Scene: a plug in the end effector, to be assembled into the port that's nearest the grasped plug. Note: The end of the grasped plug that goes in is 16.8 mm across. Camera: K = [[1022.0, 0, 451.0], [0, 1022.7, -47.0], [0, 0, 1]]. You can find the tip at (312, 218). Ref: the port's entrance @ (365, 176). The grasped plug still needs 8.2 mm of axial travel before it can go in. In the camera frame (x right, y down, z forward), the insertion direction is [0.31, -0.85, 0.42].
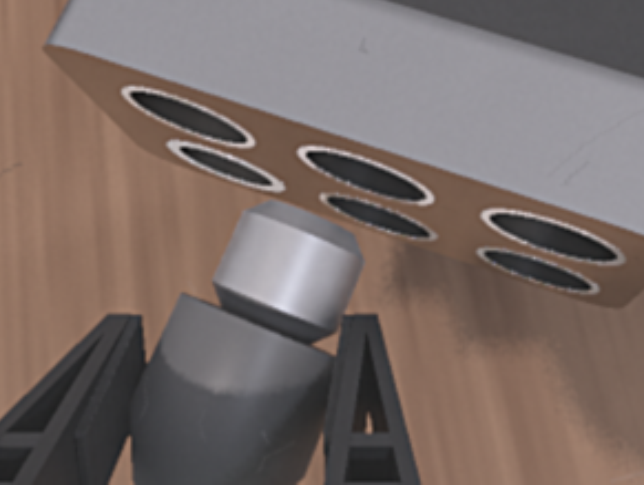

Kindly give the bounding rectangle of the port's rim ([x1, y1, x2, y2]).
[305, 149, 426, 201]
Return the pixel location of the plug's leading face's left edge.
(269, 200)
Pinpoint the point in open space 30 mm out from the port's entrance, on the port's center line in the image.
(280, 407)
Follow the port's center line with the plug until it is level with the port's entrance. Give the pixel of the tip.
(335, 157)
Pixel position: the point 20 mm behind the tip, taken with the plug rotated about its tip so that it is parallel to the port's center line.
(250, 379)
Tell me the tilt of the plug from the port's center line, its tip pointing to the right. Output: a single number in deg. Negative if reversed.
2.3
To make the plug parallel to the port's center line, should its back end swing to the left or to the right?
Right
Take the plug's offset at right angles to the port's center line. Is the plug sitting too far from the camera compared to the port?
No
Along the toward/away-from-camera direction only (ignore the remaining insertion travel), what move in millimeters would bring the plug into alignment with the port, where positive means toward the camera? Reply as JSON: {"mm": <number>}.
{"mm": -4.1}
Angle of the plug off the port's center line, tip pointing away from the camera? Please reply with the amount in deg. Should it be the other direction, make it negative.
-4.1
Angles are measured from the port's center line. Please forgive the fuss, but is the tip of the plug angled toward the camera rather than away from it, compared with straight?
Yes
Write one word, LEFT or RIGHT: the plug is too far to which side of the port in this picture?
LEFT
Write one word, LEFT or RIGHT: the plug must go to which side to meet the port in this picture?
RIGHT
